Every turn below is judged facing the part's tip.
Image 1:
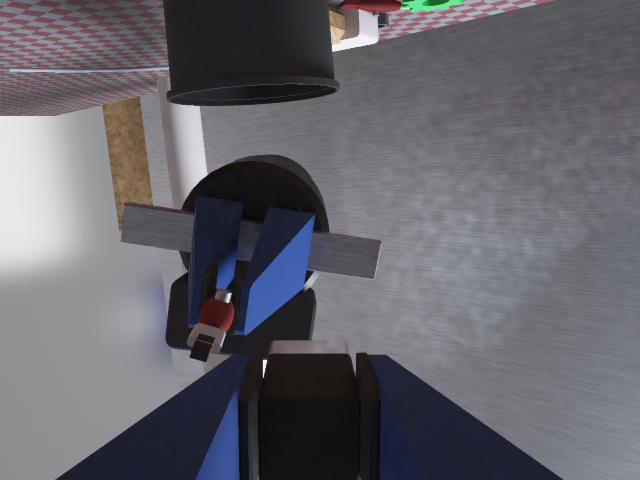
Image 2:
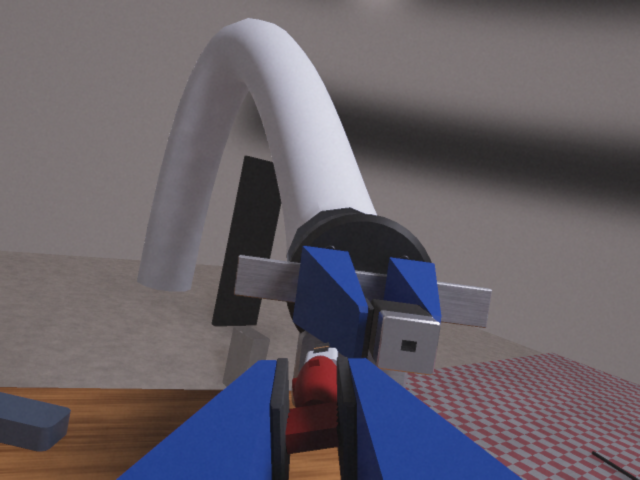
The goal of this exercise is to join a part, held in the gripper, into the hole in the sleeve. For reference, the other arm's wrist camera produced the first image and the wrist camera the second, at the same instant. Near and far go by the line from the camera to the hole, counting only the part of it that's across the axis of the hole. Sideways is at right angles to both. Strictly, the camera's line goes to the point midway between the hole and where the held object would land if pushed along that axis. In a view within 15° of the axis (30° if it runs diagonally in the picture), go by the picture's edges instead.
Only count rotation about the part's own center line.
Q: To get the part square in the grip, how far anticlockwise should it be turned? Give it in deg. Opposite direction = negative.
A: +8
